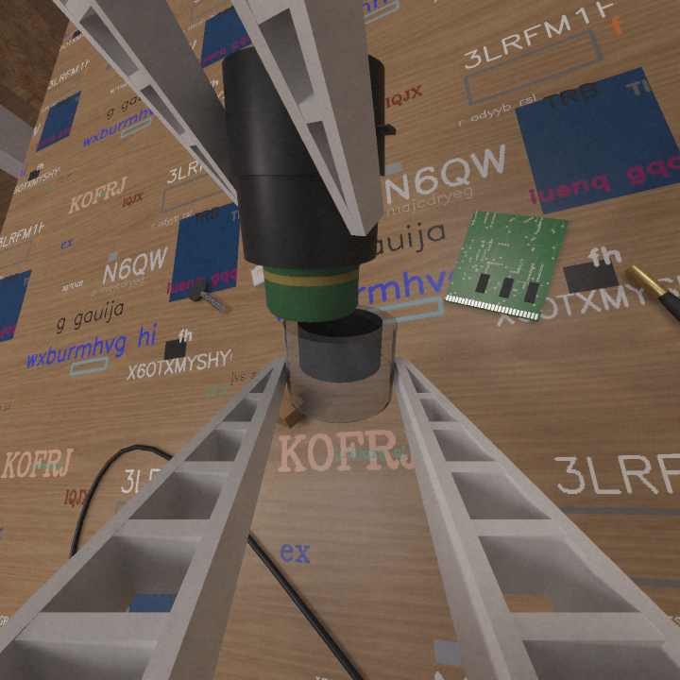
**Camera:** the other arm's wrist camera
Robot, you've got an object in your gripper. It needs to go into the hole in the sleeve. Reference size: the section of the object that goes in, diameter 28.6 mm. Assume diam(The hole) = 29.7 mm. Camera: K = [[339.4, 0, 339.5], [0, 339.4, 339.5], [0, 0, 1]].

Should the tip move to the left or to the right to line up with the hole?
right
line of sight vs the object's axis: 71°
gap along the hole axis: 8.0 mm

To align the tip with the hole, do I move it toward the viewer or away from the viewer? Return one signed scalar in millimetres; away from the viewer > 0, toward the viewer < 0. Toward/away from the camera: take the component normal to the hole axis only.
+8.2
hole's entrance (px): (340, 320)
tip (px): (312, 306)
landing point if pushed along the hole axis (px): (313, 329)
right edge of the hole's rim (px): (382, 320)
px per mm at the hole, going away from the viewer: 1.0

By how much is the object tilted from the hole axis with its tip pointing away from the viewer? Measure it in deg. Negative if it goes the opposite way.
+2
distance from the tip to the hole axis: 12.1 mm
